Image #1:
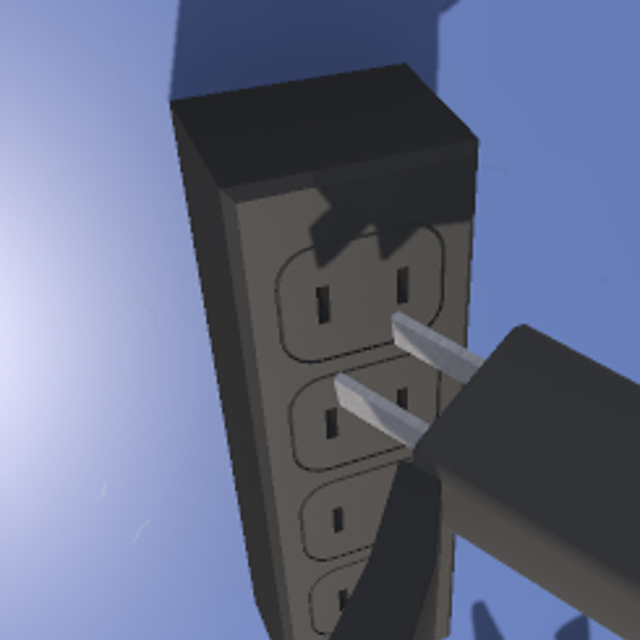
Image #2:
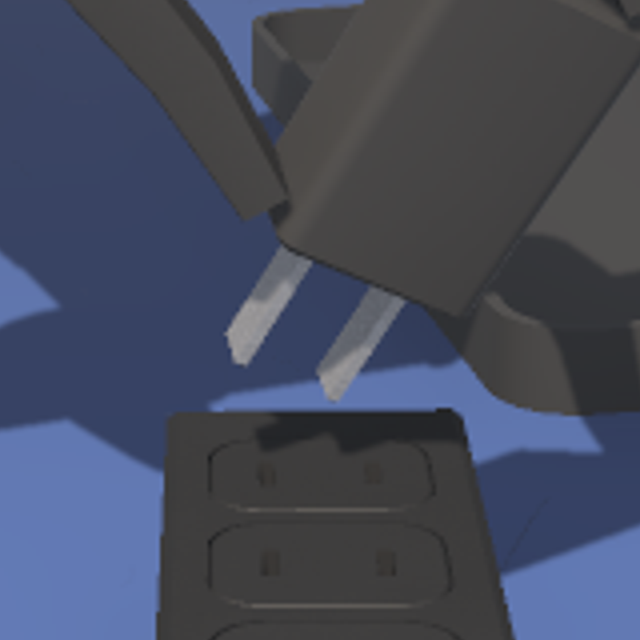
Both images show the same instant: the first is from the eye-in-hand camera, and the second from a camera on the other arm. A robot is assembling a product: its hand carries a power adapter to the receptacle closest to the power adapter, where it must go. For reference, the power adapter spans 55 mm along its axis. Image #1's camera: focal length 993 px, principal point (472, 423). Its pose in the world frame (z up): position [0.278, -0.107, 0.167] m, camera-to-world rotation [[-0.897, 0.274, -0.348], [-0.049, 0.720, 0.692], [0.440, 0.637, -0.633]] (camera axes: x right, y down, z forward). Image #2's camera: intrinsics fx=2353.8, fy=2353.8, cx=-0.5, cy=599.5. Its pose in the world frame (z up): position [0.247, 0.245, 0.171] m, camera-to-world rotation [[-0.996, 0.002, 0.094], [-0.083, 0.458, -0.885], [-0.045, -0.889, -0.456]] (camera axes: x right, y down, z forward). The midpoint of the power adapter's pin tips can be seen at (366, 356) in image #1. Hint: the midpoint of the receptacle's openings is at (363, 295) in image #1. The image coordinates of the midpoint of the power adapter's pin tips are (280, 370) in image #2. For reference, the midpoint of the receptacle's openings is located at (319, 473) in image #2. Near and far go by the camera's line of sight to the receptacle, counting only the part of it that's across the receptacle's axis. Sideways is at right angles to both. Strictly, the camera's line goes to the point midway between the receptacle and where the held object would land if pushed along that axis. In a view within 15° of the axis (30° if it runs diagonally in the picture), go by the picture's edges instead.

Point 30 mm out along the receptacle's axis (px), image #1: (448, 422)
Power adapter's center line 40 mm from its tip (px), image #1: (613, 499)
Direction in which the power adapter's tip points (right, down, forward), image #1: [-0.82, -0.48, 0.32]
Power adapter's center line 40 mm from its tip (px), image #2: (465, 84)
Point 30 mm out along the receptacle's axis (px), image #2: (324, 234)
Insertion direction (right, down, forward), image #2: [0.04, 0.89, 0.46]
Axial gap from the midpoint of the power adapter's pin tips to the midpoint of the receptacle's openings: 13 mm
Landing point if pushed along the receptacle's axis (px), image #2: (279, 473)
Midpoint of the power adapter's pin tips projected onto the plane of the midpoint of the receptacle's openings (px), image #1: (333, 303)

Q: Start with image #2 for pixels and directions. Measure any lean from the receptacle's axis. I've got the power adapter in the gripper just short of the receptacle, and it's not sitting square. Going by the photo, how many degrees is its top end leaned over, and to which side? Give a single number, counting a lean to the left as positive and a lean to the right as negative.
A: -29.8°

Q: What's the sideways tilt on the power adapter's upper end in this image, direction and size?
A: Right, 29.8°

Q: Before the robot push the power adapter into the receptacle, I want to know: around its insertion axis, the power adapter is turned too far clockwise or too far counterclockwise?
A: Too far counterclockwise

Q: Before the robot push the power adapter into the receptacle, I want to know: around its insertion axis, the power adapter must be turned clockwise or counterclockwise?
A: Clockwise

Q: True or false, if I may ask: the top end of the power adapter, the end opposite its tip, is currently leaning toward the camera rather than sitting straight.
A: True

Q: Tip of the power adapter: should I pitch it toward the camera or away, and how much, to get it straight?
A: Toward, 4.5°

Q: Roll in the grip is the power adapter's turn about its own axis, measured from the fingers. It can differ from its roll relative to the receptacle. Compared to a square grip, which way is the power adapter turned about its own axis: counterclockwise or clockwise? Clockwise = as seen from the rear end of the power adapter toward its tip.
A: Counterclockwise

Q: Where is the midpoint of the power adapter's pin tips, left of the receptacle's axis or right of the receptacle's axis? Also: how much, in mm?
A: Left, 5 mm

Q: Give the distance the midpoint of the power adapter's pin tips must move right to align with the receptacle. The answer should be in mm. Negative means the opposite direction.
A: +5
